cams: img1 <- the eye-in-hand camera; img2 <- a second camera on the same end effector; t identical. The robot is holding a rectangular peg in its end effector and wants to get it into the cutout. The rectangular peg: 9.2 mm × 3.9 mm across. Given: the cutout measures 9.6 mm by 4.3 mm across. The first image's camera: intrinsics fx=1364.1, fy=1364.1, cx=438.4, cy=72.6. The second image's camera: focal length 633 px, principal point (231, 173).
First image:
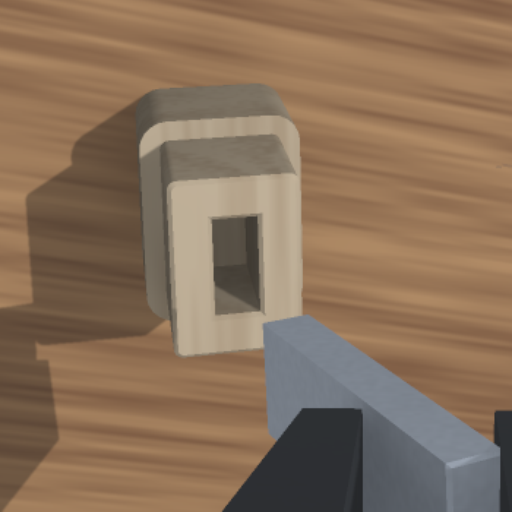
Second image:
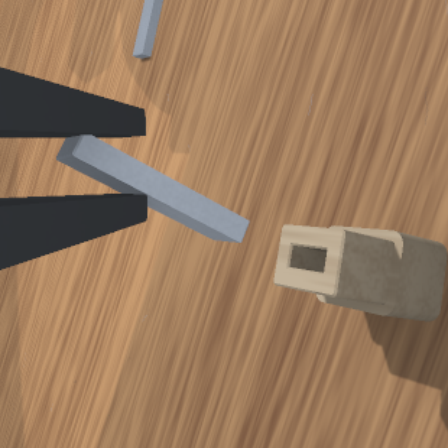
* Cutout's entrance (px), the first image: (236, 267)
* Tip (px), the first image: (286, 372)
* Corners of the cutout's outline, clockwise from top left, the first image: (211, 221), (258, 217), (260, 312), (215, 317)
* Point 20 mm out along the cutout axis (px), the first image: (261, 358)
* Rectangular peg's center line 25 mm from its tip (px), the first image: (431, 491)
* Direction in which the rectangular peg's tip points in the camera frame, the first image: [-0.47, -0.12, 0.87]
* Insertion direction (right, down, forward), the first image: [-0.24, -0.23, 0.94]
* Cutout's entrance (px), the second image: (306, 258)
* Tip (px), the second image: (232, 231)
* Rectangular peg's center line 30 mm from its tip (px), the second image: (75, 148)
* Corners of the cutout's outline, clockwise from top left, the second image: (291, 245), (325, 249), (322, 272), (288, 266)
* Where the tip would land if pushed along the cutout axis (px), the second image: (314, 248)
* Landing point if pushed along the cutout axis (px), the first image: (259, 283)
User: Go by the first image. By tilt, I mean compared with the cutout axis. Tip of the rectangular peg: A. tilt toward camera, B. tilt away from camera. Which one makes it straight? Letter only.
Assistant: A
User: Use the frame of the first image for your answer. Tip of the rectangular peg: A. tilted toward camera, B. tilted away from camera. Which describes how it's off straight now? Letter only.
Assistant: B
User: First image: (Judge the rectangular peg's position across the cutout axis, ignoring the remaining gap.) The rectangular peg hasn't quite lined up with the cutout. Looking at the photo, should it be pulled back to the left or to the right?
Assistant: It should be pulled back to the left.
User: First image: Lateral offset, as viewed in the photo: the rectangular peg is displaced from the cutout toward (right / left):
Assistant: Right
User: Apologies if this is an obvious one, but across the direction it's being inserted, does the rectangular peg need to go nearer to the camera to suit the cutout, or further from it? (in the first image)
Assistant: nearer
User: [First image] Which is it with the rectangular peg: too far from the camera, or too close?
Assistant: Too far from the camera, 2 mm.
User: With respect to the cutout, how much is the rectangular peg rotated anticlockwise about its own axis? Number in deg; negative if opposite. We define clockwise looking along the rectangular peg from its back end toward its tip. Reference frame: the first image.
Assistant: 0
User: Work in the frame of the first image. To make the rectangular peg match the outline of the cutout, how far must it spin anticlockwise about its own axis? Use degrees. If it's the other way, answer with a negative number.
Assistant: 0
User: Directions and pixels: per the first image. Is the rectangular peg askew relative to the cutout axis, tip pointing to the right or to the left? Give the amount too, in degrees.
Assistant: Left, 15 deg
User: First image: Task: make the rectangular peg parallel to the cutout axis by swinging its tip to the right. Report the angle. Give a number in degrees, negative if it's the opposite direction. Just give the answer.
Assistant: 15
